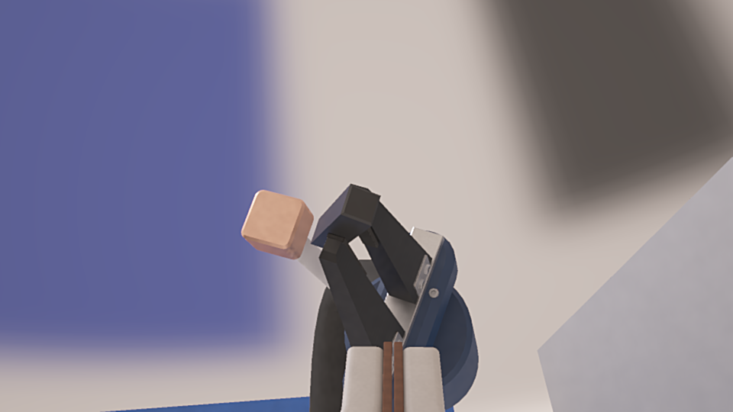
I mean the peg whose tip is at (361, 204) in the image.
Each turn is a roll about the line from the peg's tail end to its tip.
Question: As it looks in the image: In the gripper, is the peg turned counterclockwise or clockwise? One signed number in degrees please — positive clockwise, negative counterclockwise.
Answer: -5
